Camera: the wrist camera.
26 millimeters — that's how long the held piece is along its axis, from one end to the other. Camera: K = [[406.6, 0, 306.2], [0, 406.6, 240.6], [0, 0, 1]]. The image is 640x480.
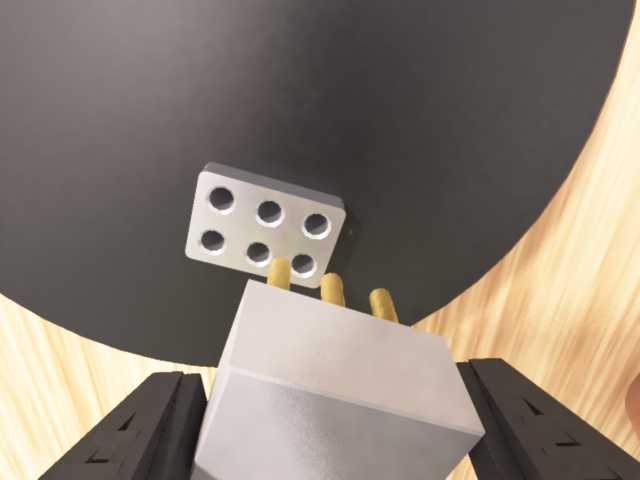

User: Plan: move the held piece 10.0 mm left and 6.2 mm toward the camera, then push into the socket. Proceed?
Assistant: No. Turn the held piece 3 degrees counterclockwise, as seen from its tail end. Then make that move, and slide it straight in.
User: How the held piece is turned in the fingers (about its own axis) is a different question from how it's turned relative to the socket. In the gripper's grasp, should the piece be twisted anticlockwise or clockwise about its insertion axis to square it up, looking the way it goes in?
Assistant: Anticlockwise
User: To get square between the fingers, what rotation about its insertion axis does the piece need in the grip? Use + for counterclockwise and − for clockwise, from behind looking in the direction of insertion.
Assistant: 23°
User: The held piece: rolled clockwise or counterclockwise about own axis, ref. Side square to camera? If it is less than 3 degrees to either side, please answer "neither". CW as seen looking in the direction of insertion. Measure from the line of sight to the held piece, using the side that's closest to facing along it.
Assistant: clockwise
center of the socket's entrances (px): (263, 234)
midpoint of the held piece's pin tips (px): (321, 302)
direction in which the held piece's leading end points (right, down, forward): [0.00, -0.47, 0.88]
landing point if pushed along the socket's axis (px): (319, 269)
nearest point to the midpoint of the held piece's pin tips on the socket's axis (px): (257, 264)
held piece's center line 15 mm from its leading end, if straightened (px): (325, 376)
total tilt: 0 degrees
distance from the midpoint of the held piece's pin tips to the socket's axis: 11.8 mm
